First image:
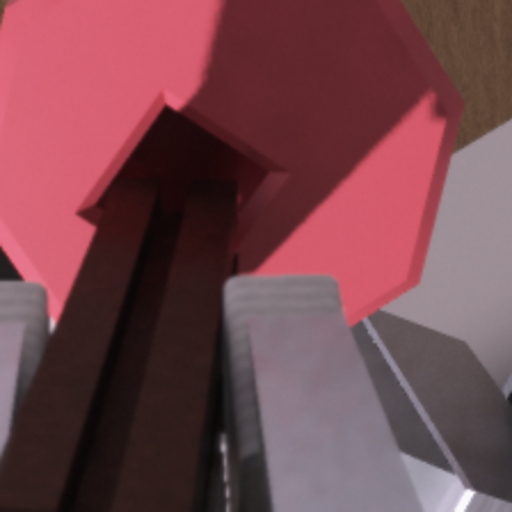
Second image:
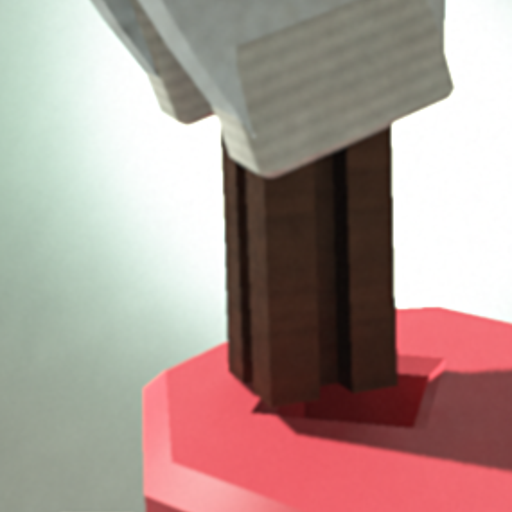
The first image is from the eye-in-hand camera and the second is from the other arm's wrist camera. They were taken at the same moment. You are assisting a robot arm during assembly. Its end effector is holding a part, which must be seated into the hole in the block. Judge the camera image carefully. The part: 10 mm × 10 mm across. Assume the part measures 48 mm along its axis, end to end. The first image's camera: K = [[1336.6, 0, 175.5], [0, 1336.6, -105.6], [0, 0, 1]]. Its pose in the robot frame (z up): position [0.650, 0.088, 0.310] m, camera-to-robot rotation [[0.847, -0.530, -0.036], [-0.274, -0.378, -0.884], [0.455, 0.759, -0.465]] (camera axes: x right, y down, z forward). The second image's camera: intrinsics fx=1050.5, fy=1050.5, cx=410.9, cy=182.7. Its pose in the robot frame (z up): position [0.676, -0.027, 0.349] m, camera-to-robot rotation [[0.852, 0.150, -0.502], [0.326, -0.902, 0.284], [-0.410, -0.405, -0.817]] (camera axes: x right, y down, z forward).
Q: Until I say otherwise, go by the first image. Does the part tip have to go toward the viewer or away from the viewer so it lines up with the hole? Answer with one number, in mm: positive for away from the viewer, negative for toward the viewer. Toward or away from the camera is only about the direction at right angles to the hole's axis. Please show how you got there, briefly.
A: The first image: leading end at [177, 237], hole at [182, 193]
The second image: leading end at [310, 378], hole at [354, 384]
Let g be the gap along the axis, d the offset away from the first image's camera, and s the offset to the right in the first image
s ≈ -0.8 mm
In the first image it looks 3.5 mm out along the axis: 0.35 g + 0.94 d + 0.01 s = 3.5
In the second image it looks 0.4 mm out along the axis: 0.91 g - 0.21 d - 0.36 s = 0.4
Solving: g = 0.9 mm, d = 3.4 mm
=> -3.4
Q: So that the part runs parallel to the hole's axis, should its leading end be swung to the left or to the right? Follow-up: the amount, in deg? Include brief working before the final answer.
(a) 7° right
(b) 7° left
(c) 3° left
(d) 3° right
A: Leading end at [177, 237]
30 mm back along its center line: [132, 420]
If it were straight, that would be at [198, 429]
The difference has a component of 64.5 px to the left
At about 16.56 px/mm, that's 64.5 / 16.56 = 3.9 mm
Its rear end leans asin(3.9 / 30) = 7° that way, so its leading end points to the right
=> b
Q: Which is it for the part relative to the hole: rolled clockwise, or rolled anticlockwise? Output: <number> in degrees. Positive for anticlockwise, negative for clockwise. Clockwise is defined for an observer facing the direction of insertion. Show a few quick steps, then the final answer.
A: Across its leading end, its midline runs from [117, 236] to [238, 239]
Matched to the hole, that would run from [128, 202] to [227, 272]
So it's rolled about 35° anticlockwise
=> 35
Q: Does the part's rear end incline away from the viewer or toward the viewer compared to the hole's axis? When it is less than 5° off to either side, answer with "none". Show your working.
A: Leading end at [177, 237]
30 mm back along its center line: [132, 420]
If it were straight, that would be at [198, 429]
The difference has a component of 14.5 px toward the viewer
At about 15.51 px/mm, that's 14.5 / 15.51 = 0.9 mm
Its rear end leans asin(0.9 / 30) = 2° that way, so its leading end points away from the viewer
=> none
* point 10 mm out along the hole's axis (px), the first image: [188, 240]
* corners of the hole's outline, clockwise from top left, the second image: [304, 351], [430, 362], [411, 421], [269, 407]
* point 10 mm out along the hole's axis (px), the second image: [356, 262]
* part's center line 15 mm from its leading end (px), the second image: [305, 184]
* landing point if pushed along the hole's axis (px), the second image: [310, 389]
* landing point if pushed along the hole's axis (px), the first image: [177, 233]
